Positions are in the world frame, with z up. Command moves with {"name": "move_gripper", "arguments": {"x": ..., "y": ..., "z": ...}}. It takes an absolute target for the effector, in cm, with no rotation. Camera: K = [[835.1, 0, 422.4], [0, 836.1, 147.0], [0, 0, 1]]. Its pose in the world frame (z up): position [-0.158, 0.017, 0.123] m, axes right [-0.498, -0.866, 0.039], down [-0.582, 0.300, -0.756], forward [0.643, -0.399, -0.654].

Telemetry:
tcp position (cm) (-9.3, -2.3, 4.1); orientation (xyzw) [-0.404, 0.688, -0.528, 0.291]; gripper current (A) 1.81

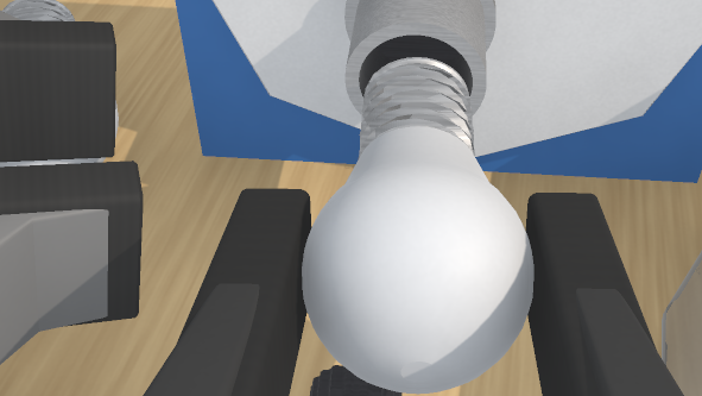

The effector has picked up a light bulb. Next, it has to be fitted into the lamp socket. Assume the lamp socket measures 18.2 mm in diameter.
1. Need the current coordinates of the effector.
(-9.3, -2.3, 4.1)
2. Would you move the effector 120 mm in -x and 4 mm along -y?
{"name": "move_gripper", "arguments": {"x": -21.3, "y": -2.7, "z": 4.1}}
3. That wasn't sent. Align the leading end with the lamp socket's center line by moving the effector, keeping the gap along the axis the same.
{"name": "move_gripper", "arguments": {"x": -9.3, "y": -2.3, "z": 4.1}}
